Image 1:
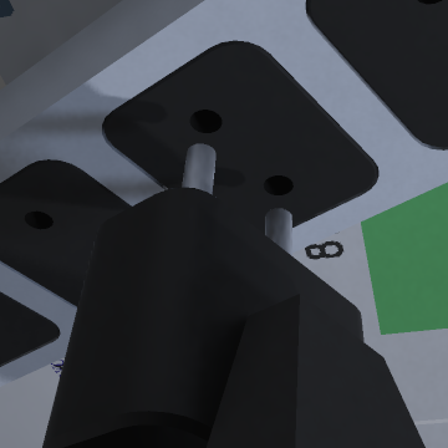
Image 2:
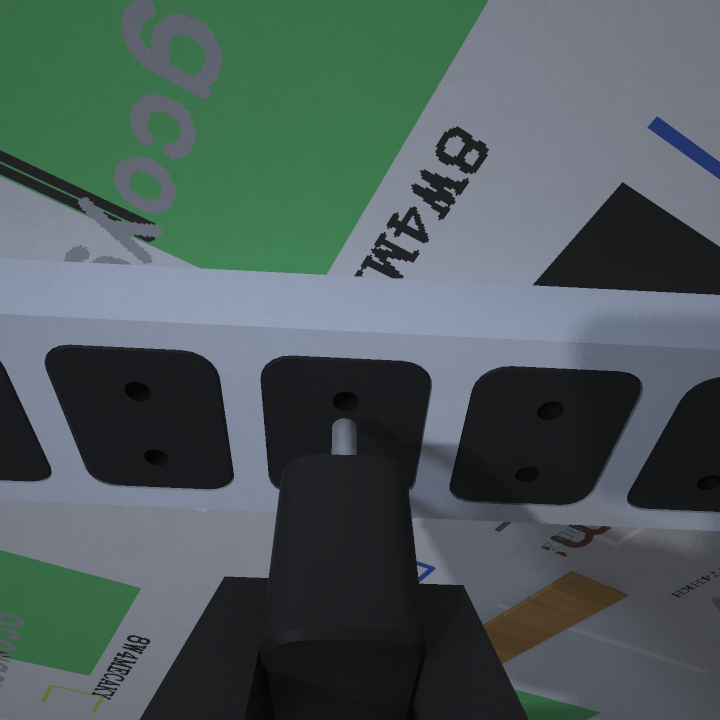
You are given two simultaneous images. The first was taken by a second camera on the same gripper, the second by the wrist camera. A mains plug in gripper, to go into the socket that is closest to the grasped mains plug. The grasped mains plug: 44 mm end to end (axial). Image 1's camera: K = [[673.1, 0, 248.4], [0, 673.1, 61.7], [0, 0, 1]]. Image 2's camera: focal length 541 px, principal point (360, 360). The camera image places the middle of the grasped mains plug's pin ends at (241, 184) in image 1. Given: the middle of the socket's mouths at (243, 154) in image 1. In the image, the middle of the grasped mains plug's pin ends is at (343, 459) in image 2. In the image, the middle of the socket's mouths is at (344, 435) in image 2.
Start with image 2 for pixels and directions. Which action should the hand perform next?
It's lined up and straight, so slide it straight in.
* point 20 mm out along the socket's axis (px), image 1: (240, 257)
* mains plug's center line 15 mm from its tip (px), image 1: (237, 267)
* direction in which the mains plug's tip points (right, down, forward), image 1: [0.04, -0.64, 0.77]
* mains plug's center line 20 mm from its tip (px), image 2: (342, 550)
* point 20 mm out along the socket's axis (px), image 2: (339, 518)
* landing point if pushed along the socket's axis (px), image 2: (344, 435)
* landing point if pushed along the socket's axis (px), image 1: (242, 154)
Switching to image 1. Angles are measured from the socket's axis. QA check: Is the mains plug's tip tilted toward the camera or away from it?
The tip is tilted 2° toward the camera.
